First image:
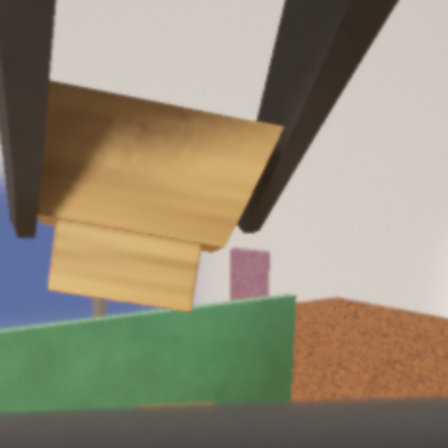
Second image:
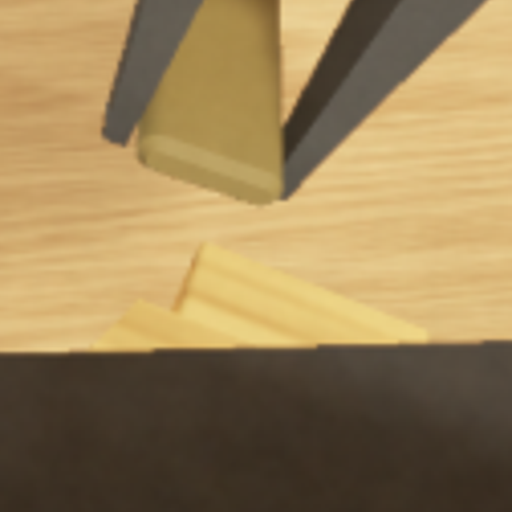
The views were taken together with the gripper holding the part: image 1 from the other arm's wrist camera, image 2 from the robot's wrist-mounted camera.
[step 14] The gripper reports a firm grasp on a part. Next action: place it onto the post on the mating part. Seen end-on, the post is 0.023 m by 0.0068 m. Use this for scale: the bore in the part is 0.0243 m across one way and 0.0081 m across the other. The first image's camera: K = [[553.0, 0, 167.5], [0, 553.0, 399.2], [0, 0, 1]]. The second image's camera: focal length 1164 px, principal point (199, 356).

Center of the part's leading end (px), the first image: (120, 301)
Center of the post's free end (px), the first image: (176, 404)
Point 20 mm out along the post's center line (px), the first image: (173, 322)
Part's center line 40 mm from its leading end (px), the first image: (145, 120)
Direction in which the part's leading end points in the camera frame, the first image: [-0.16, 0.97, 0.17]
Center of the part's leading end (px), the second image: (295, 324)
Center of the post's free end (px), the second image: (209, 179)
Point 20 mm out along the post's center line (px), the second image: (204, 279)
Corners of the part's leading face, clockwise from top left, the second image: (201, 238), (431, 330), (380, 403), (166, 319)
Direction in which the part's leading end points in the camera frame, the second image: [0.21, -0.70, 0.69]
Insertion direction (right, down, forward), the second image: [0.04, -0.77, 0.64]
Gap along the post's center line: 26 mm
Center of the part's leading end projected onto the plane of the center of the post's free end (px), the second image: (292, 193)
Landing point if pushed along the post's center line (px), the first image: (126, 408)
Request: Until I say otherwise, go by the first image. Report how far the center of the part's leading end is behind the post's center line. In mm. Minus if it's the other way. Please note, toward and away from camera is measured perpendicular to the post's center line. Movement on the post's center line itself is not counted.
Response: -2
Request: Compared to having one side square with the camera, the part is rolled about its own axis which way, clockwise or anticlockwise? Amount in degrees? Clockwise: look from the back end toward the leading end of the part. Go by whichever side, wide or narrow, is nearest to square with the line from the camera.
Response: 0 degrees
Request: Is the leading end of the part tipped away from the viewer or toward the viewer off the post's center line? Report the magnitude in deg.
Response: Away, 1 degree
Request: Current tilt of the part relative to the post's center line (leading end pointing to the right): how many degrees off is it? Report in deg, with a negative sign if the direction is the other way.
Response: -11
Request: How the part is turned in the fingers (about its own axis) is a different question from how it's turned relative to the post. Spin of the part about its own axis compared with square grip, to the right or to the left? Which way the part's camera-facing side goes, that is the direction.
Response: Left
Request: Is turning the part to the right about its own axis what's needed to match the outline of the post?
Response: No
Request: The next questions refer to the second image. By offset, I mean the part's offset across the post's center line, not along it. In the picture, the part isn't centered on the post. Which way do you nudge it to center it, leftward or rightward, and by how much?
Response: Leftward, 12 mm
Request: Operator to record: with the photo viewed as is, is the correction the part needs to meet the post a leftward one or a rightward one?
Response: Leftward
